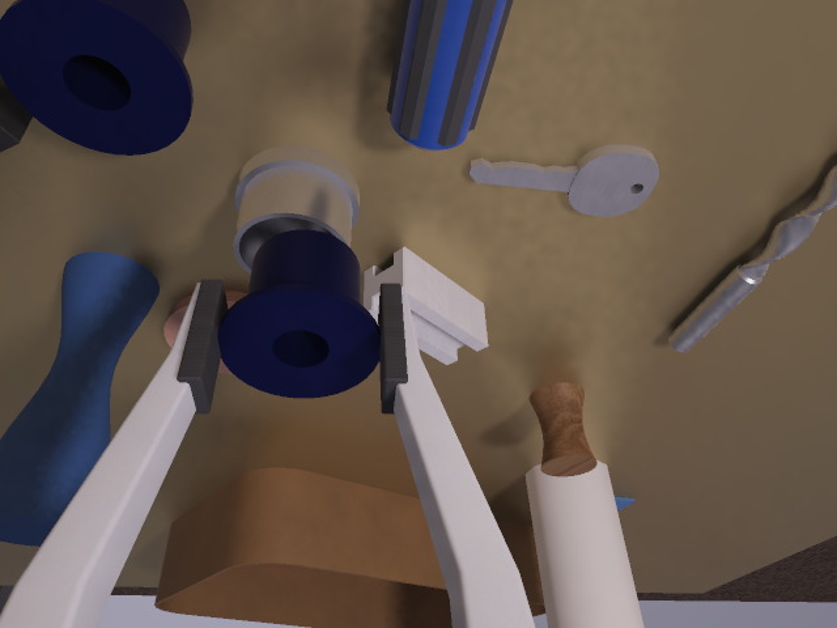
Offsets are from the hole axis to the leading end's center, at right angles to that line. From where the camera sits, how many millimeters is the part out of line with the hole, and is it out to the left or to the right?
4.5 mm, to the right
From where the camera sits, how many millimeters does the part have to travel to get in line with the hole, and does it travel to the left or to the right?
4.5 mm, to the left
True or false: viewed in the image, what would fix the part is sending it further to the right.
False
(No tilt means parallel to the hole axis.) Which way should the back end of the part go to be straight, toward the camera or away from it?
Away from the camera, by 9°.
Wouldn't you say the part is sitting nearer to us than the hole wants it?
Yes
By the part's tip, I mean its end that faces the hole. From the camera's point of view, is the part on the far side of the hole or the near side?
The near side
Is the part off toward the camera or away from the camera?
toward the camera
